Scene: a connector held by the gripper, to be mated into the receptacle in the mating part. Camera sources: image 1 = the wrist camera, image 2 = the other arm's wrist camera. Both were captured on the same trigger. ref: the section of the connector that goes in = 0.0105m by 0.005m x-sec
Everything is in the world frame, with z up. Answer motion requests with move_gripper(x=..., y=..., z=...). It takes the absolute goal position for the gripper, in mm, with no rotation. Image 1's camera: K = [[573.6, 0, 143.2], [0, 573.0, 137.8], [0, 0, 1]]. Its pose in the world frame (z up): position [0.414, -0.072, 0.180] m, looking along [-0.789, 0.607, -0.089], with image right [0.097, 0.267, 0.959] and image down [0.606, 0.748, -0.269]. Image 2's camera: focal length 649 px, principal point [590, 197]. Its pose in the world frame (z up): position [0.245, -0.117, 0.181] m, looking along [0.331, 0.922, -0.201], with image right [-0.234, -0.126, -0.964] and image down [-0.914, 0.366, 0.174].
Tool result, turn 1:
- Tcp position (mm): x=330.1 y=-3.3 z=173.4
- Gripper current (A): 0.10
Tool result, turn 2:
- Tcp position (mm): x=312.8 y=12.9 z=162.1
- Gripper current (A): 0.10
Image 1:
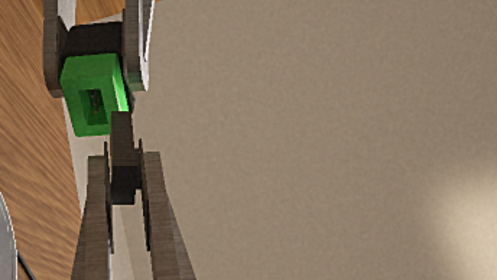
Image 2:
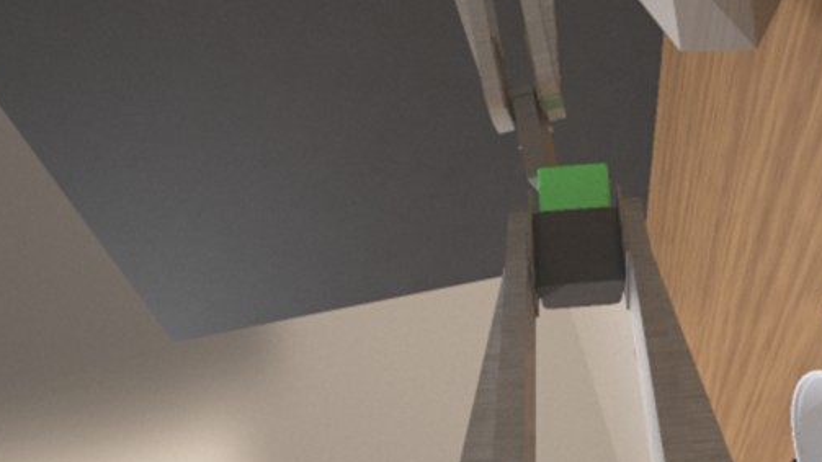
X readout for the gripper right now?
312.8 mm

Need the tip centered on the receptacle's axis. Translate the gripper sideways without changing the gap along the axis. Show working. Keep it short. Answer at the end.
Now at x=312.8 y=12.9 z=162.1
Move by x=-0.9 y=-5.9 z=-5.4
x: 312.8 - 0.9 = 311.9
y: 12.9 - 5.9 = 7.0
z: 162.1 - 5.4 = 156.7
So: move_gripper(x=311.9, y=7.0, z=156.7)

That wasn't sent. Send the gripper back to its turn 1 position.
move_gripper(x=330.1, y=-3.3, z=173.4)

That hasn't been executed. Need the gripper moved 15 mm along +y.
move_gripper(x=312.8, y=27.9, z=162.1)
